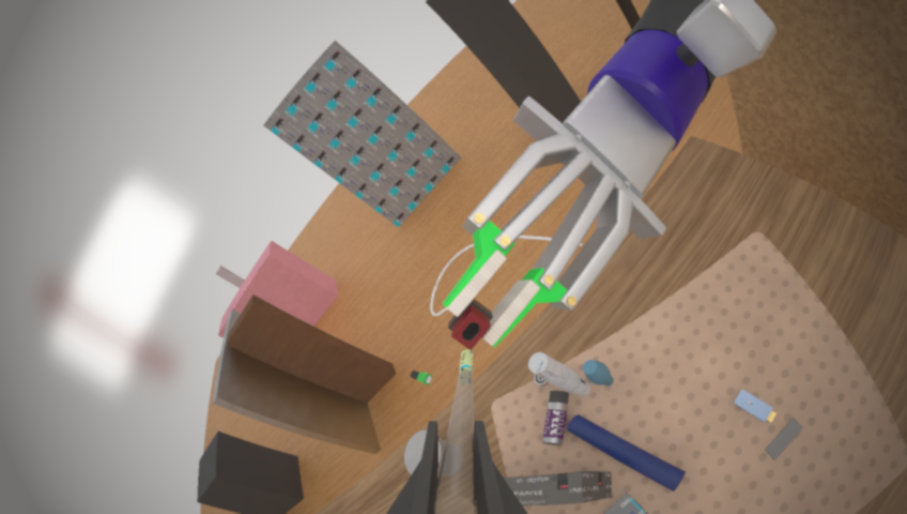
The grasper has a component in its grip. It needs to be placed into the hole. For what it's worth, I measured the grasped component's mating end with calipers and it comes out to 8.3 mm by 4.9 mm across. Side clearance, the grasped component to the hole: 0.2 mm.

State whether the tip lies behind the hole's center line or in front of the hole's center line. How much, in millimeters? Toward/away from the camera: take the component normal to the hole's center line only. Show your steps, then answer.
Tip at [466, 357], hole at [471, 331]
Gap along the axis ≈ 1.0 mm
Pushed straight in, it lands at [466, 356]
Its miss has a component of 25.0 px away from the viewer
Scale that way ≈ 2.22 px/mm
Offset = 25.0 / 2.22 = 11.3 mm
Answer: 11.3 mm behind

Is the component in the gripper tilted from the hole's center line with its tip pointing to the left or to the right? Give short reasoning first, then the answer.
Tip at [466, 357]
50 mm back along its center line: [461, 429]
If it were straight, that would be at [467, 416]
The difference has a component of 7.0 px to the left
At about 3.38 px/mm, that's 7.0 / 3.38 = 2.1 mm
Its tail end leans asin(2.1 / 50) = 2° that way, so its tip points to the right
Answer: Right

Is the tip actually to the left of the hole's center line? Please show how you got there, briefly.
Tip at [466, 357], hole at [471, 331]
Gap along the axis ≈ 1.0 mm
Pushed straight in, it lands at [466, 356]
Its miss has a component of 4.9 px to the left
Scale that way ≈ 2.36 px/mm
Offset = 4.9 / 2.36 = 2.1 mm
Answer: Yes

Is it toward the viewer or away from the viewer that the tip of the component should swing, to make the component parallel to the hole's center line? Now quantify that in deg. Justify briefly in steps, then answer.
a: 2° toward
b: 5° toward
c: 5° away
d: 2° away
Tip at [466, 357]
50 mm back along its center line: [461, 429]
If it were straight, that would be at [467, 416]
The difference has a component of 13.1 px away from the viewer
At about 2.79 px/mm, that's 13.1 / 2.79 = 4.7 mm
Its tail end leans asin(4.7 / 50) = 5° that way, so its tip points toward the viewer
Answer: c

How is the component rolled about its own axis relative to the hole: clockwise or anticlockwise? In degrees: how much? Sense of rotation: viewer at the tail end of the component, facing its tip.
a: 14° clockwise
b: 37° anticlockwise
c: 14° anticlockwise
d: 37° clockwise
b
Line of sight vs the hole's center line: 17°
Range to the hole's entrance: 15.0 cm
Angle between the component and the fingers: 11°
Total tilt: 6°
